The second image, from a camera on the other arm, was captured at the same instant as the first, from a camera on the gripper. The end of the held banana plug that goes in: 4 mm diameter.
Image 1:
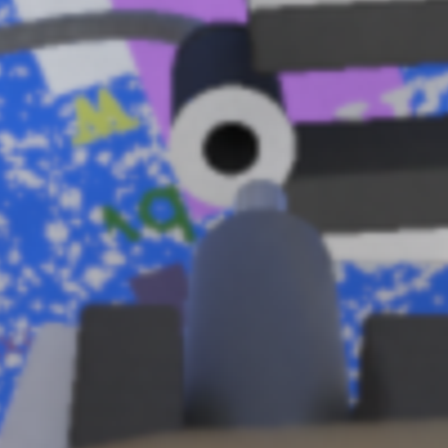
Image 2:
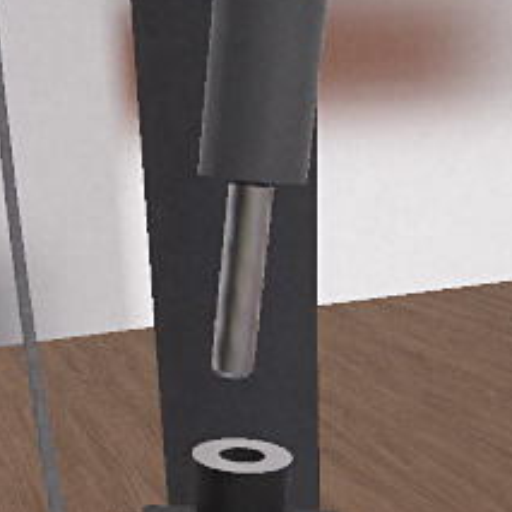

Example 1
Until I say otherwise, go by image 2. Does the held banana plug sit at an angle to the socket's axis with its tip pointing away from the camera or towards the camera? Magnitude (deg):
Towards, 1.9°
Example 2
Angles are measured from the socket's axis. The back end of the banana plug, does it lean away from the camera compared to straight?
Yes
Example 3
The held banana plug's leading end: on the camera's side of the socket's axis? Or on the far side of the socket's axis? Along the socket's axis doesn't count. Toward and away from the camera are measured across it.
Camera's side
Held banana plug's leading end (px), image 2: (231, 374)
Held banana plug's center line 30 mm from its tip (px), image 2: (267, 33)
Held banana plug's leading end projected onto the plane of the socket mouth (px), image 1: (255, 166)
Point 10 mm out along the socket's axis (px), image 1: (234, 188)
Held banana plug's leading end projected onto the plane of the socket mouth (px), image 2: (226, 461)
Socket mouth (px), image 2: (242, 455)
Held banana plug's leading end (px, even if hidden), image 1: (260, 201)
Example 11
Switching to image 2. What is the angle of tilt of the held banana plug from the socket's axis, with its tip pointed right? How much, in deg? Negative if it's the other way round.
-2.7
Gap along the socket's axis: 8.7 mm
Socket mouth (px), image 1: (231, 148)
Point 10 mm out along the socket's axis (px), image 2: (248, 357)
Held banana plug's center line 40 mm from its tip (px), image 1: (264, 401)
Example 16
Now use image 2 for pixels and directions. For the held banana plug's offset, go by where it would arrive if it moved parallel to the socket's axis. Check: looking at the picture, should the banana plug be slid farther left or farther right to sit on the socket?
Farther right
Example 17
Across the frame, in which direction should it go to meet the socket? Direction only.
right
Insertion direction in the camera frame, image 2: [-0.04, 0.93, 0.36]
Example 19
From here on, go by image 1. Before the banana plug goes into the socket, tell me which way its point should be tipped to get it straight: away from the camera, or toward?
Toward
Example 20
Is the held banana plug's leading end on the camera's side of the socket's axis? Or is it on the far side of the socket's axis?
Far side
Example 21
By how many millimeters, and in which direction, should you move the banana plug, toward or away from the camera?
1.7 mm toward the camera
